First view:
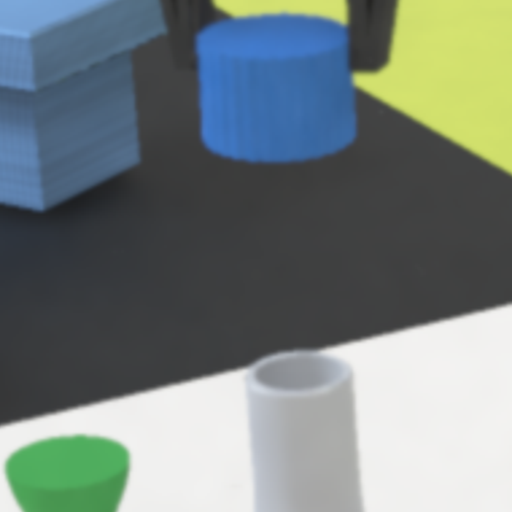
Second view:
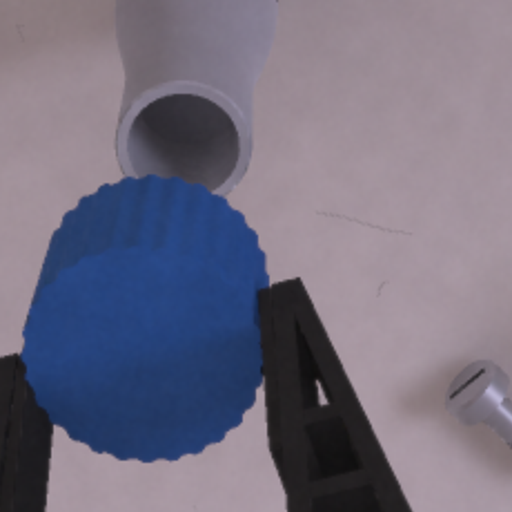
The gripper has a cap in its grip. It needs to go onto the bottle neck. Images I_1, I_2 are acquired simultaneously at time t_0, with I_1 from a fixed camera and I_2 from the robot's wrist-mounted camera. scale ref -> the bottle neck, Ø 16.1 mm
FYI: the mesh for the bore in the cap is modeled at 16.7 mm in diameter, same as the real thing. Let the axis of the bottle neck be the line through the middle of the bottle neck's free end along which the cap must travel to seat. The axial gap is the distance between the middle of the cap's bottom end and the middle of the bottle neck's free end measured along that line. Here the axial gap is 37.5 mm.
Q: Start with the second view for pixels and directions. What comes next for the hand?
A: Move the cap 1.4 mm right and 1.9 mm to the far side. Then guide it straight on.
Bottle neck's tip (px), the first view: (298, 372)
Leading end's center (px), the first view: (279, 135)
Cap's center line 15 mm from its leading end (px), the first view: (275, 35)
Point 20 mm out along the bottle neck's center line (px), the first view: (289, 244)
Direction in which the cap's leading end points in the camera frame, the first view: [0.05, 0.97, 0.25]
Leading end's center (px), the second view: (156, 278)
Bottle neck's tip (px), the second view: (183, 146)
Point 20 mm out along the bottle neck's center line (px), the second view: (176, 220)
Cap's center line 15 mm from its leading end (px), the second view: (142, 356)
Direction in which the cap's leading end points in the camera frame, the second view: [0.09, -0.32, 0.94]
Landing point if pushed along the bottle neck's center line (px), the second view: (172, 129)
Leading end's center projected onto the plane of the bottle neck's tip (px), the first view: (297, 378)

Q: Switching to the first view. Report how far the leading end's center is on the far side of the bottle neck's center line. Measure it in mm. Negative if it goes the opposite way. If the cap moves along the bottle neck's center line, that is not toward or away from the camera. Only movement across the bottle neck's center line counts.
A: -2.4
